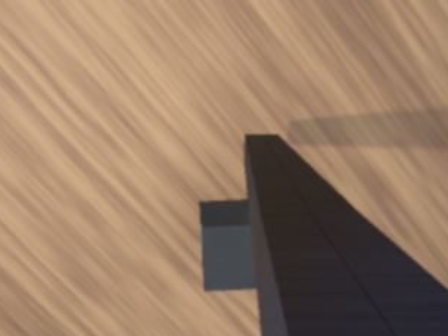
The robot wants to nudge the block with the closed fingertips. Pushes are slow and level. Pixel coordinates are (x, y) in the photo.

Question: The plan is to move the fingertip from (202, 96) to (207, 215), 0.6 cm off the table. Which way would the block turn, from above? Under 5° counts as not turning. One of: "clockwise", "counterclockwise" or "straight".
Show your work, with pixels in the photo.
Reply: In the photo, it goes mostly down.
The center of mass is at (232, 243). Projected to the push's height, it's at (231, 238).
The push's line passes left of the center of mass.
Pushing down, left of the center of mass, turns it counterclockwise.
Answer: counterclockwise
